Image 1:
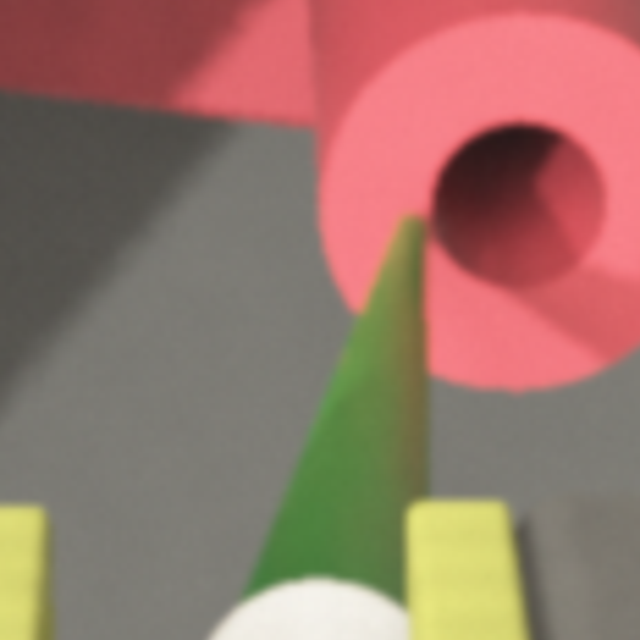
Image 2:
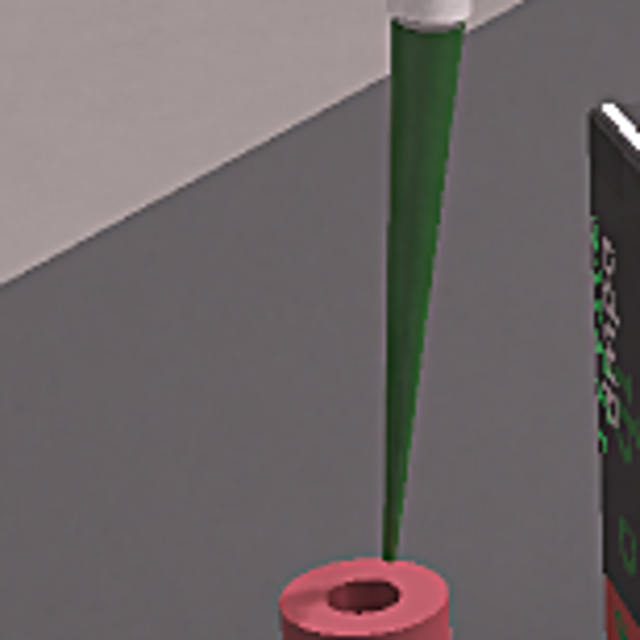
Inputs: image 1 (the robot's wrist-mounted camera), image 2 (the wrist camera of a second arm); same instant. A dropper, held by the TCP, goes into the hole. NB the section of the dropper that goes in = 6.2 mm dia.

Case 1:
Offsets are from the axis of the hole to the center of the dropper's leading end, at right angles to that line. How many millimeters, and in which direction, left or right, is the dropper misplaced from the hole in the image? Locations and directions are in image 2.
2.6 mm, right
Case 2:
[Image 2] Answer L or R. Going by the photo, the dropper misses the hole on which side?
R
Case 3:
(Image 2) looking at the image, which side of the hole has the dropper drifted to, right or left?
right
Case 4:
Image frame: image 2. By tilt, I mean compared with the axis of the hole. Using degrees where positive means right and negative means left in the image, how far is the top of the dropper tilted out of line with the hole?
7°
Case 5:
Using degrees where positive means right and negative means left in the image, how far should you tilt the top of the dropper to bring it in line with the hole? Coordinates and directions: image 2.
-7°
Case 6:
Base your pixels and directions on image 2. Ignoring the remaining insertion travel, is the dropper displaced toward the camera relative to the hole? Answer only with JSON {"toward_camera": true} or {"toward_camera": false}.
{"toward_camera": false}
